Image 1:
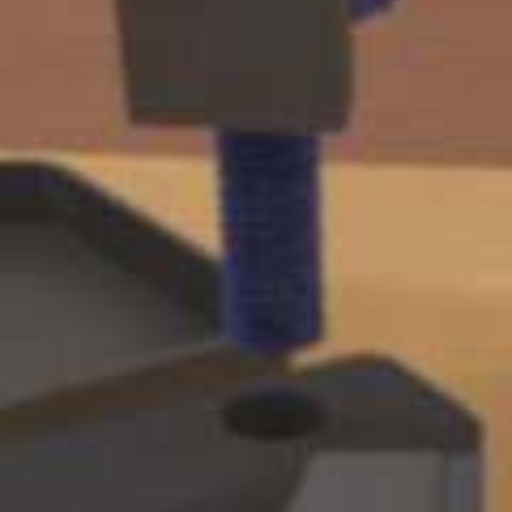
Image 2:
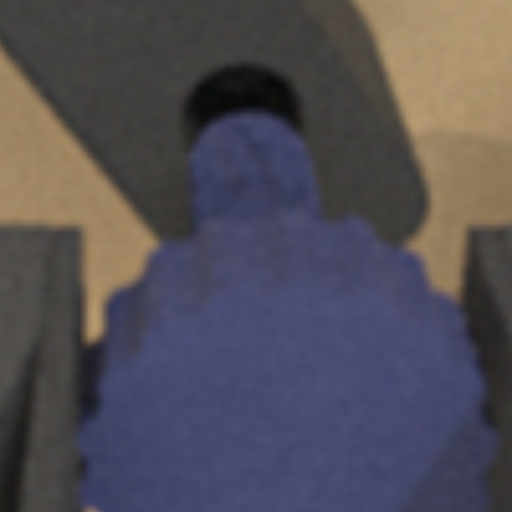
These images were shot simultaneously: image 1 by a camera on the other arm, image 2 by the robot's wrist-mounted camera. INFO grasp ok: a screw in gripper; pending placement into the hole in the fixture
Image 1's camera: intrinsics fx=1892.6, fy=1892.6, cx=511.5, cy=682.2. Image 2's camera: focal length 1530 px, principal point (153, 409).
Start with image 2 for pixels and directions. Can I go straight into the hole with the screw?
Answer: Yes. It's lined up and straight, so slide it straight in.
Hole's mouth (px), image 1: (274, 415)
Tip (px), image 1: (275, 335)
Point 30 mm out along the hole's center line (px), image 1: (263, 167)
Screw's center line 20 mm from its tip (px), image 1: (268, 165)
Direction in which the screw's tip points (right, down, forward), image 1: [-0.03, 0.82, 0.57]
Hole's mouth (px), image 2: (243, 124)
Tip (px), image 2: (248, 170)
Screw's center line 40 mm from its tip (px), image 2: (276, 395)
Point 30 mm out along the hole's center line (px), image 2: (260, 262)
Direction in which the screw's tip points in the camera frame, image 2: [0.00, -0.54, 0.84]
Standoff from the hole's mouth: 10 mm
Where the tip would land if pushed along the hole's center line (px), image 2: (243, 129)
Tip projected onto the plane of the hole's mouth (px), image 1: (278, 415)
